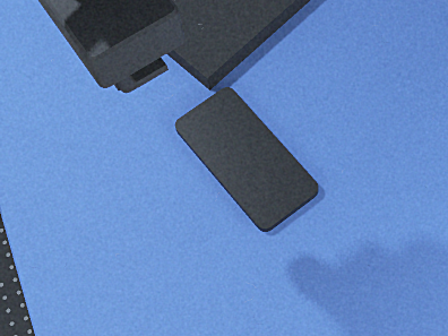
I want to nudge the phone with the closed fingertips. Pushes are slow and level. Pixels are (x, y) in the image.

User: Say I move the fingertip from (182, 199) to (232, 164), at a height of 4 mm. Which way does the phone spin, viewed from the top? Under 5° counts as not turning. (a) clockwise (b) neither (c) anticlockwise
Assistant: b
